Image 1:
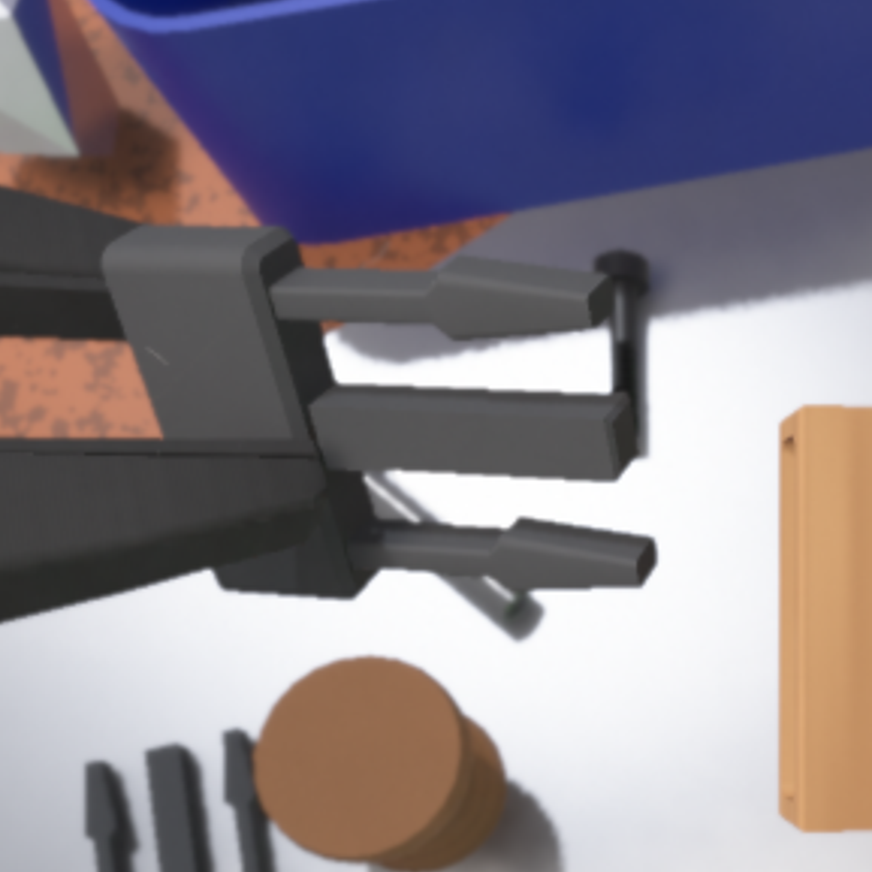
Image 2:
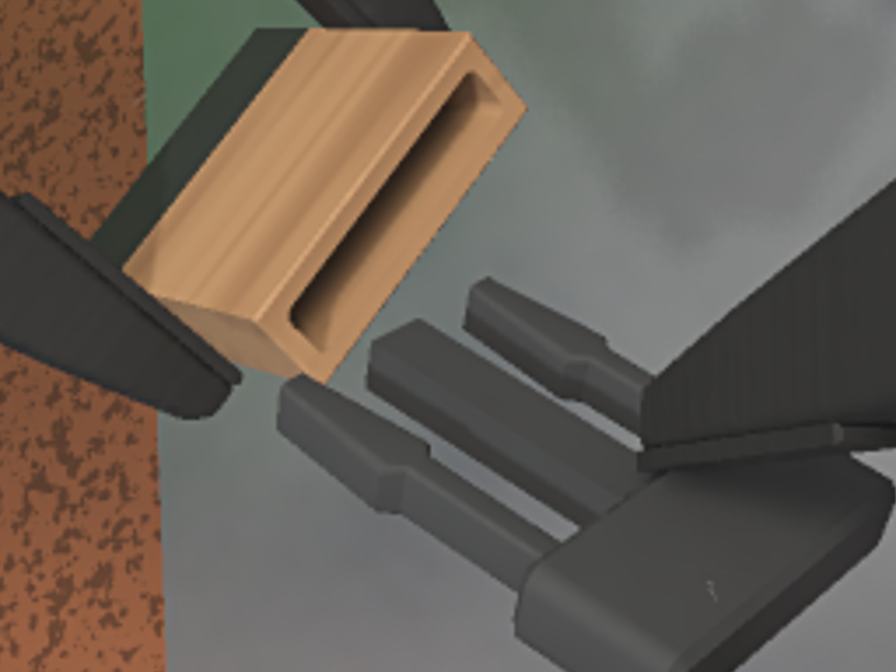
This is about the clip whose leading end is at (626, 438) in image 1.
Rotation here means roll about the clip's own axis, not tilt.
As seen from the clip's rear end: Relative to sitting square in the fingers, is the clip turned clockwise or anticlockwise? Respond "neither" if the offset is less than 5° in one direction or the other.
anticlockwise

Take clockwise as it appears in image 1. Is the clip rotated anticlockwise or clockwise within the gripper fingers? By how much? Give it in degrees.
clockwise, 30°

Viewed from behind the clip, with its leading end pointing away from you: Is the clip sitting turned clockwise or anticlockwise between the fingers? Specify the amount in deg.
anticlockwise, 30°

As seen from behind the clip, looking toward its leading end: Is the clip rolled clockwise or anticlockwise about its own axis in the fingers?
anticlockwise

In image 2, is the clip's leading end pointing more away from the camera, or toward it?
away
